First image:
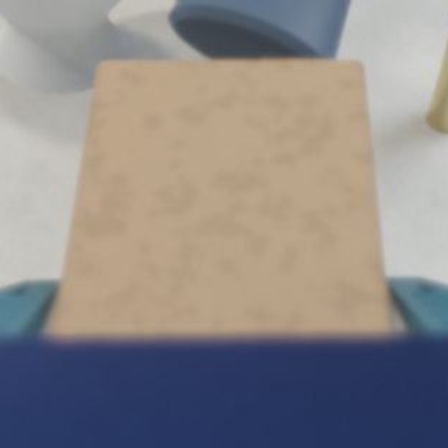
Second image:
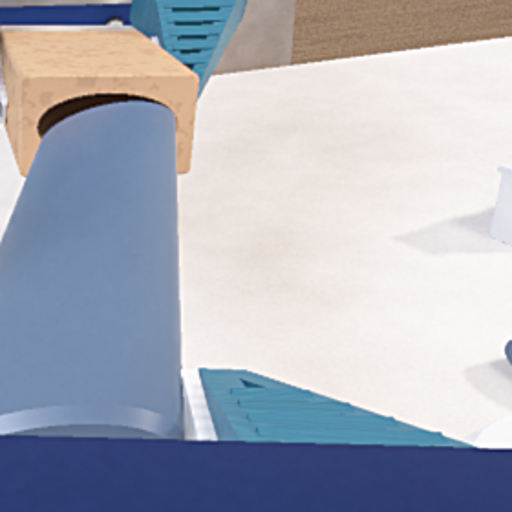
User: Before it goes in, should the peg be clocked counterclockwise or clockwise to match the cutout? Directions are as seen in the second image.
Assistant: clockwise
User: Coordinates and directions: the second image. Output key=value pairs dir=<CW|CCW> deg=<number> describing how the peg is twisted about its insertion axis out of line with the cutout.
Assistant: dir=CCW deg=15
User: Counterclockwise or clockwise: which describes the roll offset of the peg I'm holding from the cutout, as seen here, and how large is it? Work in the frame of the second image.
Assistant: Counterclockwise, 15°.
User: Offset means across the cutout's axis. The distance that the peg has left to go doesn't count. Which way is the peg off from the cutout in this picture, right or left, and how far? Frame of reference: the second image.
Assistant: Left, 2.3 mm
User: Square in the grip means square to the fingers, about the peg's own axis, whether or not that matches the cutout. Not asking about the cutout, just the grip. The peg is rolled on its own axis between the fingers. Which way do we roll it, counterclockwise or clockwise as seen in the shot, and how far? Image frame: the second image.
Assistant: Clockwise, 15°
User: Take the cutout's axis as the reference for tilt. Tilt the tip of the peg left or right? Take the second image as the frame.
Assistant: Left
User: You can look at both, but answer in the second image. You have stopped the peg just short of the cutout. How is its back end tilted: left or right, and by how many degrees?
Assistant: Left, 13°
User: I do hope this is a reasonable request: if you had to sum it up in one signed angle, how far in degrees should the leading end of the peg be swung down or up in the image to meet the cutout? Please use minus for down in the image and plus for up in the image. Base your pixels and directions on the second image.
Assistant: -2°
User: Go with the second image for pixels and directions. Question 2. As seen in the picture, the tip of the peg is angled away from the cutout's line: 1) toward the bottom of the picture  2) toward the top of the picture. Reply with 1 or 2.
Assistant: 2
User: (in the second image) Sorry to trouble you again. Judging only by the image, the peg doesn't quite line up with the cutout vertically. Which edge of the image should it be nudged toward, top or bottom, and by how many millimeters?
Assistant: Bottom, 1.6 mm
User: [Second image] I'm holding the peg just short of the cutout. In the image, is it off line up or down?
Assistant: up
